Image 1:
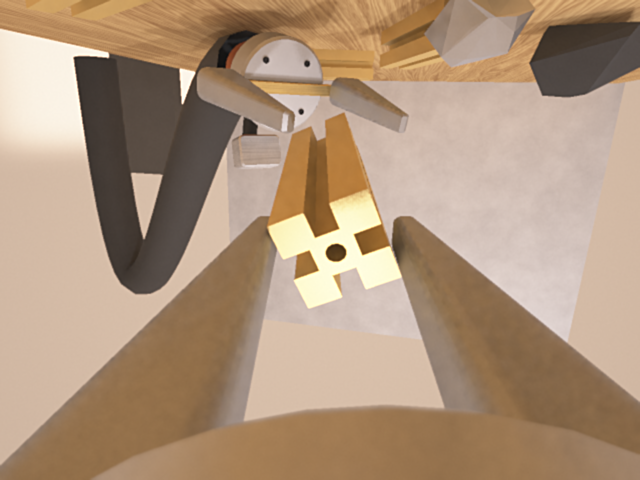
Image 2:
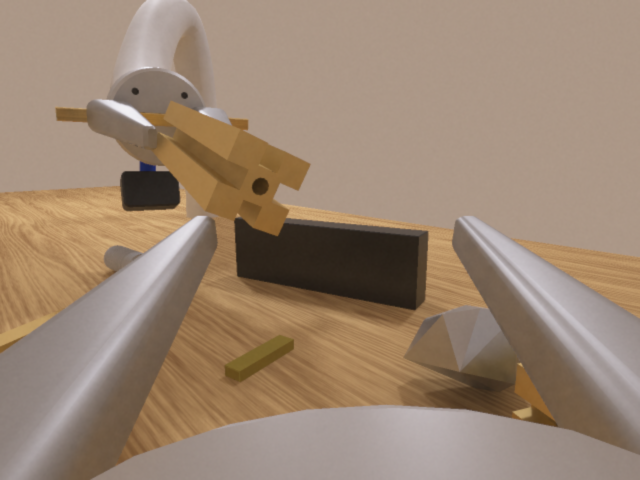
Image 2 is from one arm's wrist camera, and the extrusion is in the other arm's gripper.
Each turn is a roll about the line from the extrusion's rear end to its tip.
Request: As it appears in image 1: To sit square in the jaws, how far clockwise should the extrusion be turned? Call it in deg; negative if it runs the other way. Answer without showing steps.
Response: 22
